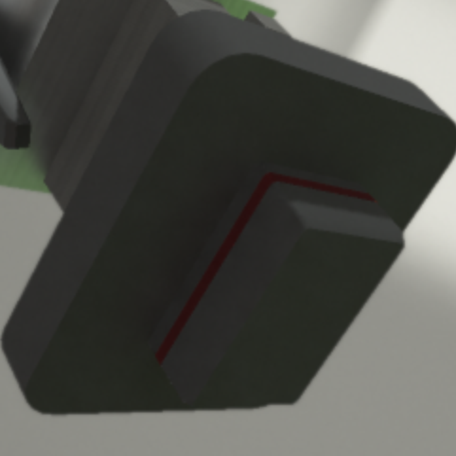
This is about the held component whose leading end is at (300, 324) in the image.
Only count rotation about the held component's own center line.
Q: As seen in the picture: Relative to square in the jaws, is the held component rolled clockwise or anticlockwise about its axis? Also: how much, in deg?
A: Clockwise, 18.4 degrees

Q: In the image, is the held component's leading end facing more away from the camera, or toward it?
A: Toward

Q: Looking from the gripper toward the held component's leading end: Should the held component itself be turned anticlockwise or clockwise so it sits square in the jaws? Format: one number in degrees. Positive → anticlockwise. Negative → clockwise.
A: -18.4
